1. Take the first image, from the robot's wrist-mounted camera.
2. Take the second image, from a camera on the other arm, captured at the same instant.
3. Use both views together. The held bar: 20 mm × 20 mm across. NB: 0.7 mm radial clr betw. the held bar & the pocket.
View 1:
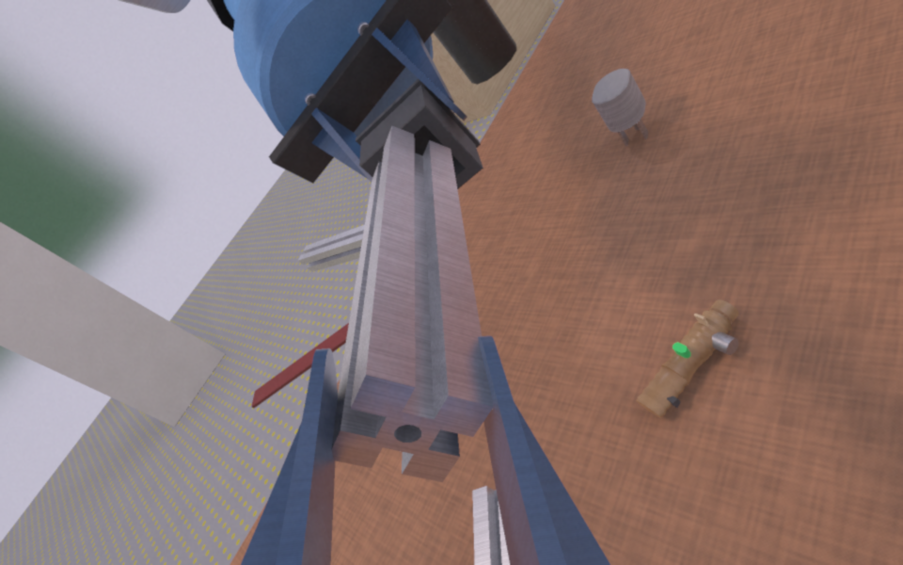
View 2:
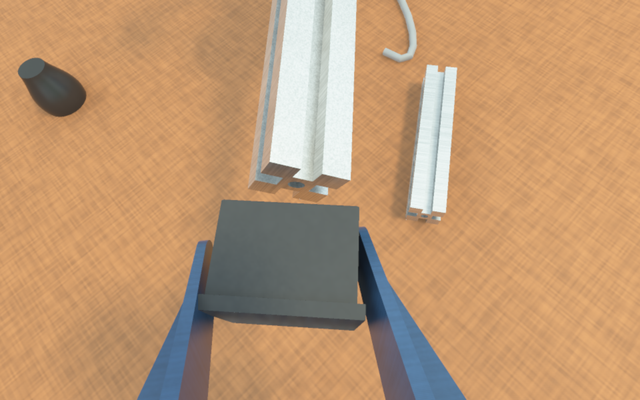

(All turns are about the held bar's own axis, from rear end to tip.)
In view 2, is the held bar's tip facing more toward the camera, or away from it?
toward
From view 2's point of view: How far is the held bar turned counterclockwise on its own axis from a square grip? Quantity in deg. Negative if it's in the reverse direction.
+23.2
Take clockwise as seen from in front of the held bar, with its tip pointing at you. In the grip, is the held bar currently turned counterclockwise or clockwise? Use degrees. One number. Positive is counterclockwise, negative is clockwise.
+23.2
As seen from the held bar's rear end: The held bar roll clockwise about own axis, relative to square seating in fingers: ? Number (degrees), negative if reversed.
+23.2
